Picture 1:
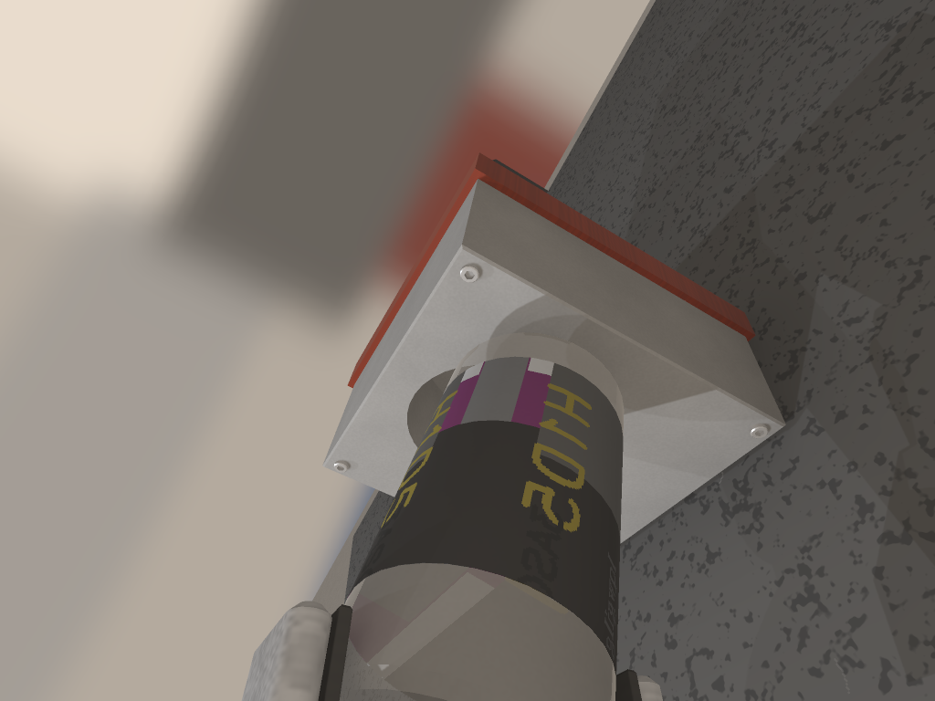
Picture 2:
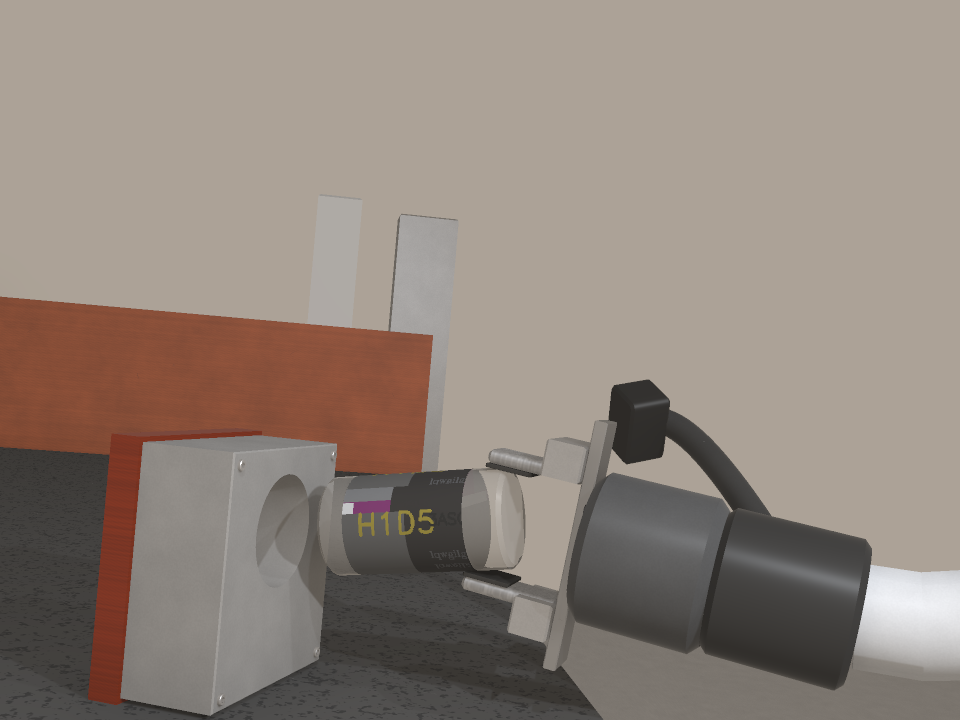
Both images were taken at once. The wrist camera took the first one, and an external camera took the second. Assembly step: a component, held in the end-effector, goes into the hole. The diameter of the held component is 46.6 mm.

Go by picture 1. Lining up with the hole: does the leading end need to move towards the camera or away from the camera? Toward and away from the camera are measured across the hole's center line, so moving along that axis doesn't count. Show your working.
Picture 1: leading end at (534, 403), hole at (487, 428)
Picture 2: leading end at (336, 526), hole at (283, 530)
Let g be the gap along the axis, d the offset away from picture 1's camera, and s the offset to the right in picture 1
s ≈ 12.9 mm
In picture 1 it looks -8.0 mm out along the axis: 0.72 g + 0.7 d - 0.03 s = -8.0
In picture 2 it looks 24.1 mm out along the axis: 0.9 g - 0.34 d + 0.28 s = 24.1
Solving: g = 13.4 mm, d = -24.7 mm
Final answer: away

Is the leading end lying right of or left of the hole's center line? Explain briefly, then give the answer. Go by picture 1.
Leading end at (534, 403), hole at (487, 428)
Gap along the axis ≈ 13.4 mm
Pushed straight in, it lands at (535, 371)
Its miss has a component of 43.1 px right
Scale that way ≈ 3.33 px/mm
Offset = 43.1 / 3.33 = 12.9 mm
Final answer: right

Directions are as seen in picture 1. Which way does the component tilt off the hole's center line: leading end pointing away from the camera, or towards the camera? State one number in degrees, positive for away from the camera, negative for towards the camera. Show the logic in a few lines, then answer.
Leading end at (534, 403)
50 mm back along its center line: (497, 555)
If it were straight, that would be at (530, 574)
The difference has a component of 12.4 px towards the camera
At about 2.8 px/mm, that's 12.4 / 2.8 = 4.4 mm
Its tail end leans asin(4.4 / 50) = 5° that way, so its leading end points away from the camera
Final answer: 5

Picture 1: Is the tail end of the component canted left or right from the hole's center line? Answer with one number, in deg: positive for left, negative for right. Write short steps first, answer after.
Leading end at (534, 403)
50 mm back along its center line: (497, 555)
If it were straight, that would be at (530, 574)
The difference has a component of 34.7 px left
At about 5.05 px/mm, that's 34.7 / 5.05 = 6.9 mm
Its tail end leans asin(6.9 / 50) = 8° that way, so its leading end points right
Final answer: 8
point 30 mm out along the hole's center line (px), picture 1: (479, 507)
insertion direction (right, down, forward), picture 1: [0.11, -0.61, 0.78]
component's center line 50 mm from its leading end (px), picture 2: (434, 521)
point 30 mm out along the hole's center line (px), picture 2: (343, 538)
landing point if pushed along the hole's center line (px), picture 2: (310, 522)

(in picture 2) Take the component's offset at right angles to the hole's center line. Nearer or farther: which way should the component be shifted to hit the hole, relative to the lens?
Nearer

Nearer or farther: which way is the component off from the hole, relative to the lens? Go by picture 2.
Farther
